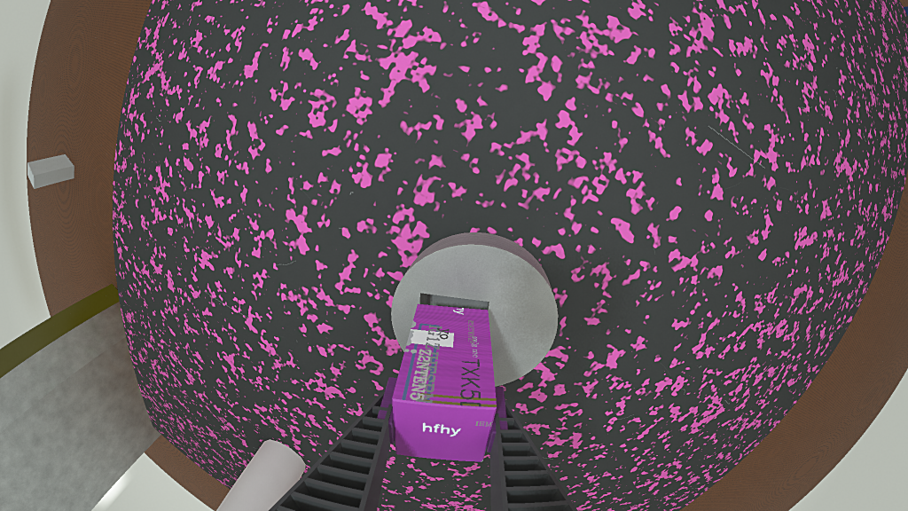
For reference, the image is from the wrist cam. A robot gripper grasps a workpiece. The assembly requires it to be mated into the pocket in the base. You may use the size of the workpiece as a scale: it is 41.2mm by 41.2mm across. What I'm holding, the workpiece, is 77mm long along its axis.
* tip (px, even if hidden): (450, 334)
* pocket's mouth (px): (451, 326)
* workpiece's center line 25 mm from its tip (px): (448, 361)
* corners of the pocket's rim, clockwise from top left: (420, 292), (489, 301), (481, 357), (418, 348)
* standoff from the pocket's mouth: 9.5 mm
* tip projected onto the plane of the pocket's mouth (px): (452, 326)

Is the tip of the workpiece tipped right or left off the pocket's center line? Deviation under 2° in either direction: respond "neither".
left

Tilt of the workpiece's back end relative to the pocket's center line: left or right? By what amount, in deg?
5° right

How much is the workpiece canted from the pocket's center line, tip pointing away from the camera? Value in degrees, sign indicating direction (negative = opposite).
-2

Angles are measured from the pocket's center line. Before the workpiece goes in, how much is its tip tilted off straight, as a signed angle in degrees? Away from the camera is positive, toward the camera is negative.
-2°
